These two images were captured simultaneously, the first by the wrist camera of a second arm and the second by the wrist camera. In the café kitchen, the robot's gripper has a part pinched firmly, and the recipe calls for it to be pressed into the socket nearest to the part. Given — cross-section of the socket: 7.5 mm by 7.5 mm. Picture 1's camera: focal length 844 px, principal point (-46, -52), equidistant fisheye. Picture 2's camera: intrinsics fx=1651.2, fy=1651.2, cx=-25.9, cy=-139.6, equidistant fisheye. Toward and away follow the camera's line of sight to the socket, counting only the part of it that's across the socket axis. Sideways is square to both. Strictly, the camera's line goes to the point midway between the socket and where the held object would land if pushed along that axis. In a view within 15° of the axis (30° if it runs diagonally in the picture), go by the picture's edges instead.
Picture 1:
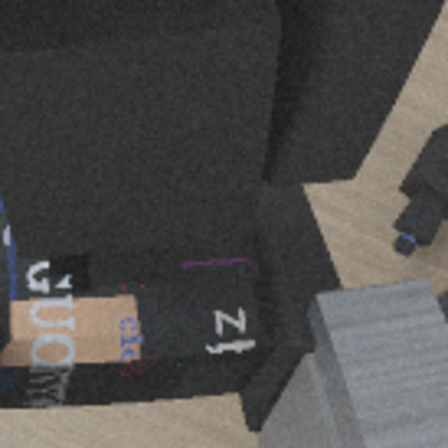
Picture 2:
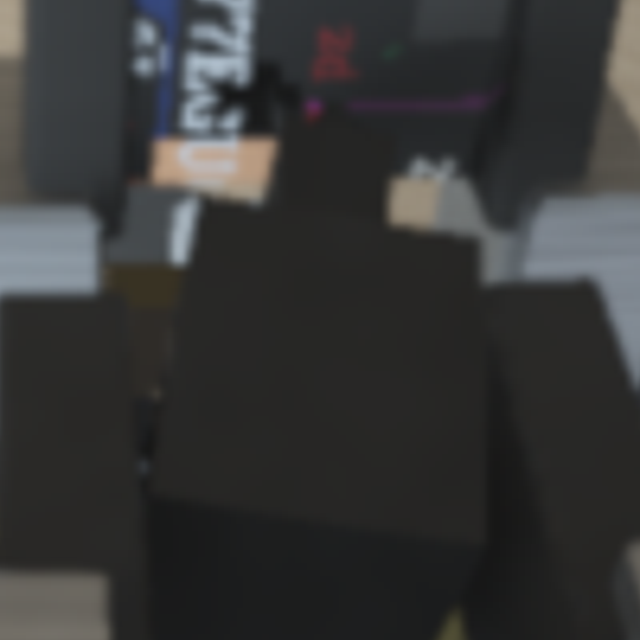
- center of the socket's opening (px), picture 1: (82, 263)
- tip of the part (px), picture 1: (134, 259)
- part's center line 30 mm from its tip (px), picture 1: (122, 79)
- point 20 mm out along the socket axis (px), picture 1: (108, 154)
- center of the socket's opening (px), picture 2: (261, 97)
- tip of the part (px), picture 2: (327, 131)
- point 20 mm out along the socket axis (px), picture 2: (295, 276)
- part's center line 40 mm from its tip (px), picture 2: (292, 548)
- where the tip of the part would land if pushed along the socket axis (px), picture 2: (322, 109)
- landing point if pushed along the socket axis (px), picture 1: (129, 271)

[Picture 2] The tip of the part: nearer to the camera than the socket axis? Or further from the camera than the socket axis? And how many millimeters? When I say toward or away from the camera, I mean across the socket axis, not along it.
further, 3 mm

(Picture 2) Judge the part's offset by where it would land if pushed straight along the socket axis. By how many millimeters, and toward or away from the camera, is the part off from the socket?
3 mm away from the camera.

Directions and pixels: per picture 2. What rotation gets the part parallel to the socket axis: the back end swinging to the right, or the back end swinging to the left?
right

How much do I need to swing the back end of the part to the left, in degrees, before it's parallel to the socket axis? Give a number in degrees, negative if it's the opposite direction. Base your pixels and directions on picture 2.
-11

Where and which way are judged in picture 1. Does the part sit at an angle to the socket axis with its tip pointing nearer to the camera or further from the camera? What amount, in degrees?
further, 5 degrees

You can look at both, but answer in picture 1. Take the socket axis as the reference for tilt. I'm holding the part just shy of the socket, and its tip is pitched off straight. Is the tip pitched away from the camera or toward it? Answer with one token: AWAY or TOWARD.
AWAY
